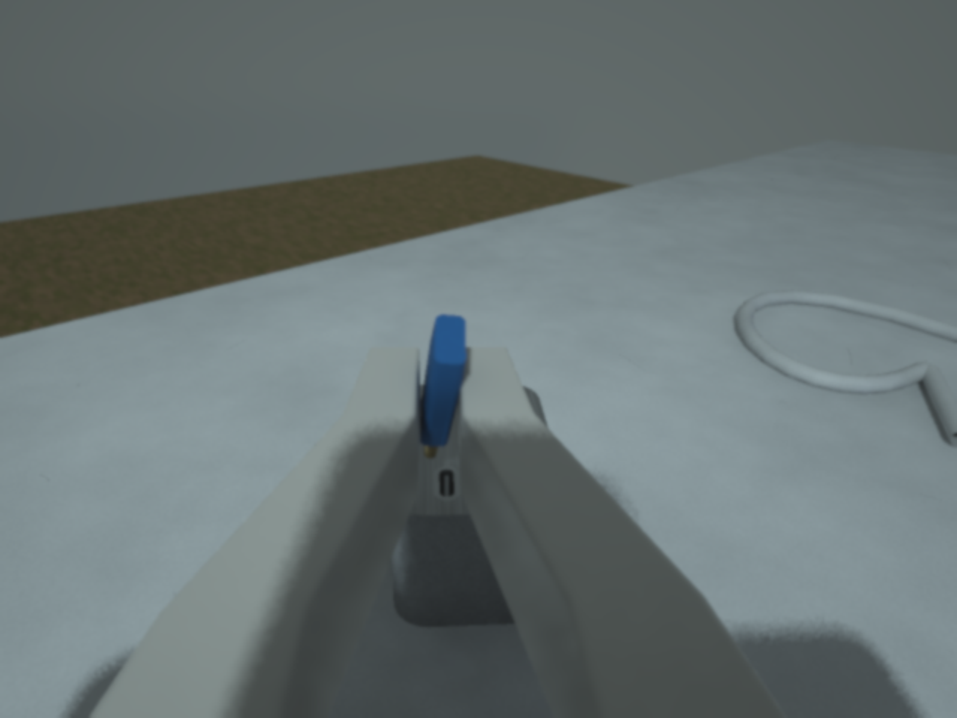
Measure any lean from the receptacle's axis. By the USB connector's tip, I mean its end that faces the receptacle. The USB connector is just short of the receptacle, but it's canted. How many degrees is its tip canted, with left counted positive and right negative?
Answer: +6°
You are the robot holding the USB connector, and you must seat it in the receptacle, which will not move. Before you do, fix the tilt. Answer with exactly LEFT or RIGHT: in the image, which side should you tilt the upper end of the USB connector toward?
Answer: LEFT
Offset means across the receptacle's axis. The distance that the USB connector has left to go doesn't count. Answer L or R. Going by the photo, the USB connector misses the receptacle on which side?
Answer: L
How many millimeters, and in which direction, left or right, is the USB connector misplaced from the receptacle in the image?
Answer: 3.1 mm, left
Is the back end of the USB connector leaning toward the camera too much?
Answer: Yes
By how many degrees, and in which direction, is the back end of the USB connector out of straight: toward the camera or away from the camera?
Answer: 28°, toward the camera
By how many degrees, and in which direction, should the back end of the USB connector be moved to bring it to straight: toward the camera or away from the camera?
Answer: 28°, away from the camera
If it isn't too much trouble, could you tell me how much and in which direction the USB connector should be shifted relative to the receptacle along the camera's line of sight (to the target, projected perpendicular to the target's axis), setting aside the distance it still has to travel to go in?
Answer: 1.3 mm toward the camera
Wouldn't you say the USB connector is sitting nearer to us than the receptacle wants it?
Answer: No
